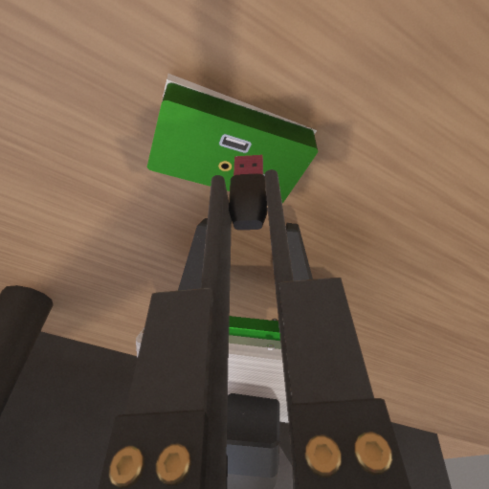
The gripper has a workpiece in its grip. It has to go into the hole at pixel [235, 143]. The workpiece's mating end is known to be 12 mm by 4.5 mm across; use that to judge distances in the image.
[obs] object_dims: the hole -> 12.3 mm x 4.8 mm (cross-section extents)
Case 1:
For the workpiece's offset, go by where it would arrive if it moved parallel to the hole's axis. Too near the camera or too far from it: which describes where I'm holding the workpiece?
Too near the camera.
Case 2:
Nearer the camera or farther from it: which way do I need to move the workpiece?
Farther from it.
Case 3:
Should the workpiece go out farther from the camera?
Yes
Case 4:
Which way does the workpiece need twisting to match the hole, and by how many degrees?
Clockwise, 27°
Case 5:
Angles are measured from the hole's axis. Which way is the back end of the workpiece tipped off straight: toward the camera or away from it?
The back end is tipped away from the camera.
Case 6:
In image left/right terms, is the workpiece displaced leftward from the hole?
No
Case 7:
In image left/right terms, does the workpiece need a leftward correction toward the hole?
Yes
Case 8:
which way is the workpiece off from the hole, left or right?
right
